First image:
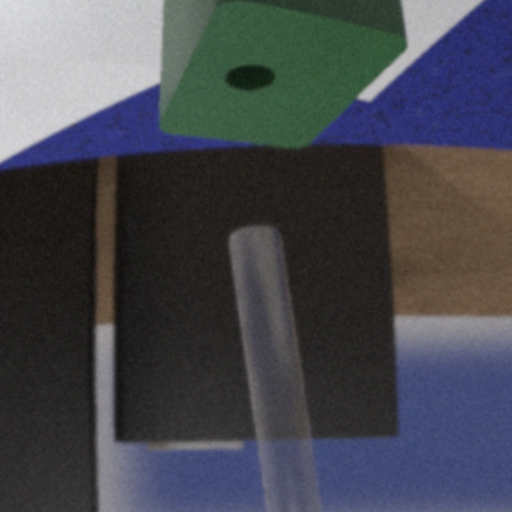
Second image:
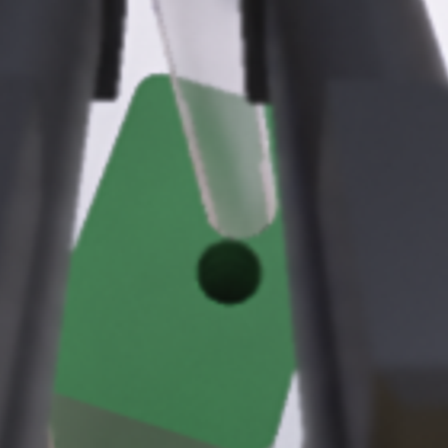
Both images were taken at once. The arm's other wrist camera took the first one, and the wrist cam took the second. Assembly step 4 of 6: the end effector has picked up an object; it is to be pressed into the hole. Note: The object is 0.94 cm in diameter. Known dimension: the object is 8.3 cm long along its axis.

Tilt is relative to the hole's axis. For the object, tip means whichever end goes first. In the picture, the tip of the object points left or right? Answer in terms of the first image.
left

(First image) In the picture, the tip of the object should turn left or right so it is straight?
right

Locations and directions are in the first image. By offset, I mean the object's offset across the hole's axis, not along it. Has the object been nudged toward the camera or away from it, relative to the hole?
Toward it
